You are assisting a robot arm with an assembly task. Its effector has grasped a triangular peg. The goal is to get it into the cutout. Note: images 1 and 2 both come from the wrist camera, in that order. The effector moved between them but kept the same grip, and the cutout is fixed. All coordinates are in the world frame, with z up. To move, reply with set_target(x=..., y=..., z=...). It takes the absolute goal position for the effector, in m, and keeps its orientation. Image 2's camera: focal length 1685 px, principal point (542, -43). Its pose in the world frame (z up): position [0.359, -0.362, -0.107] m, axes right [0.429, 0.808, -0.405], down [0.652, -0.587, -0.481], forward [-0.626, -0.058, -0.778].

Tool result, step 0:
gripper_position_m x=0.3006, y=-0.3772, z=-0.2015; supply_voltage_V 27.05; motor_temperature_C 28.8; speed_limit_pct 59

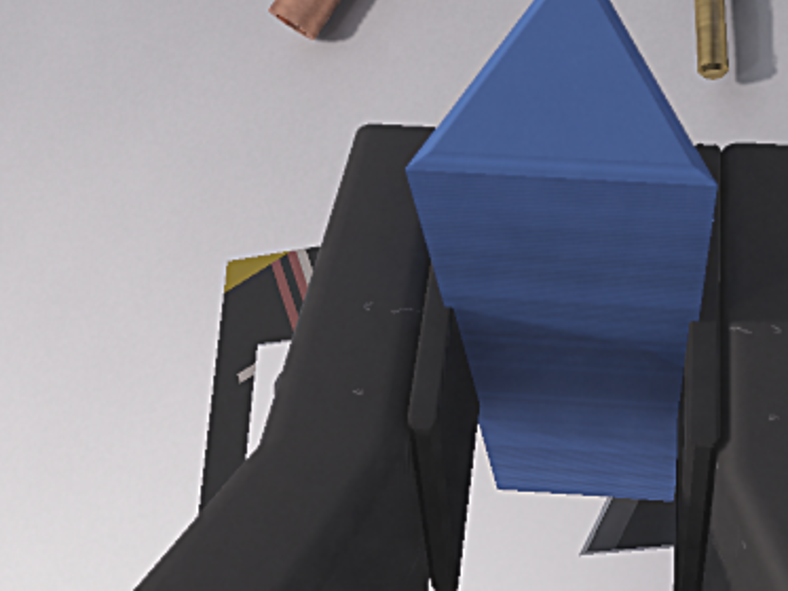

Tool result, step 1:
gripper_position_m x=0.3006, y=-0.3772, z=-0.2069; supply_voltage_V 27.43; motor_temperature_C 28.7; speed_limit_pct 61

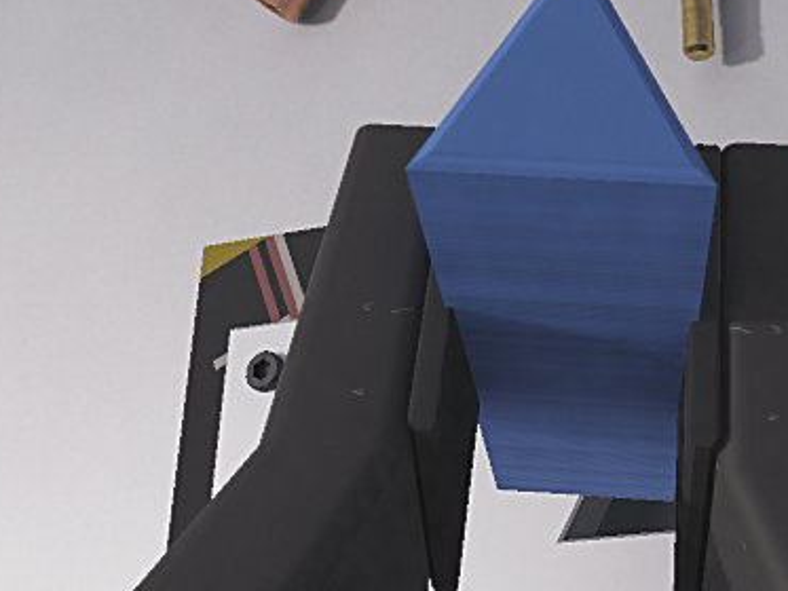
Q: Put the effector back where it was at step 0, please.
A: set_target(x=0.3006, y=-0.3772, z=-0.2015)
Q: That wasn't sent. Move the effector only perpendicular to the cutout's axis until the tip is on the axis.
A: set_target(x=0.3017, y=-0.3769, z=-0.2069)
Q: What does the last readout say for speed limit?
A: 61%
